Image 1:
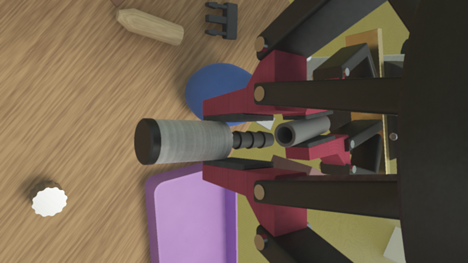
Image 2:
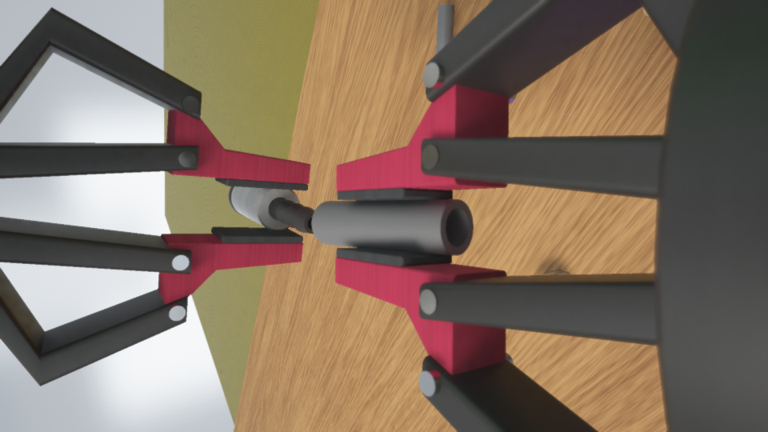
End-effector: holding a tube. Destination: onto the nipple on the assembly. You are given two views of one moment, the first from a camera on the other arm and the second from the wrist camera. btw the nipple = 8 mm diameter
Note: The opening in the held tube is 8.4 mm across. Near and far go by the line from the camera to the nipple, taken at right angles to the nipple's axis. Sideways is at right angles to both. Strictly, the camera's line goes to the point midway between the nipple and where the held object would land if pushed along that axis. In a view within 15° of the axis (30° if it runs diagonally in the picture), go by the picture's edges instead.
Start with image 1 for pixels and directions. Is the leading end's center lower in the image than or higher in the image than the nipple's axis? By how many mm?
1.9 mm higher

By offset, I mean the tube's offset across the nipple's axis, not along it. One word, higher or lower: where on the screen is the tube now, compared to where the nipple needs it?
higher

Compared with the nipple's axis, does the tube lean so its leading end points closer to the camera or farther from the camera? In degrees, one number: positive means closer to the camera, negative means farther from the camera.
+12.2

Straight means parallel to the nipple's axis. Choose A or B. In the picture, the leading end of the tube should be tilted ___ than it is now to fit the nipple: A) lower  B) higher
B

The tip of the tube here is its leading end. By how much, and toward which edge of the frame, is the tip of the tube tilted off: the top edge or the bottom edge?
9.2° toward the bottom edge

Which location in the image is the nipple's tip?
(269, 139)

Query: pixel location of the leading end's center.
(284, 135)

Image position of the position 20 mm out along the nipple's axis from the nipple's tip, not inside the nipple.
(297, 139)

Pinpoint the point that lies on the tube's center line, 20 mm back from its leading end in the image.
(303, 129)

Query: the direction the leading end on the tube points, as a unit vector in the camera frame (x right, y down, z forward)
[-0.62, 0.15, -0.77]

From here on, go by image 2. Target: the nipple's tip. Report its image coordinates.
(314, 223)

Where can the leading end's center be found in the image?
(328, 222)

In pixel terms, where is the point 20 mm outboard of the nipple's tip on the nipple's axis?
(347, 237)

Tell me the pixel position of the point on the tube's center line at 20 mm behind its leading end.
(380, 224)

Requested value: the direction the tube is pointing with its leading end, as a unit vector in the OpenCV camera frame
[-0.72, -0.01, 0.69]

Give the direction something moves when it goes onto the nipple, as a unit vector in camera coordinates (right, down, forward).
[-0.55, -0.16, 0.82]

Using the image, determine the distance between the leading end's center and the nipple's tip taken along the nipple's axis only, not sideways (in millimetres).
9.9

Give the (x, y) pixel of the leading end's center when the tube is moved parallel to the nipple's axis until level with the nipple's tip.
(313, 216)

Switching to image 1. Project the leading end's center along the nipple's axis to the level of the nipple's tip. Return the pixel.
(270, 135)
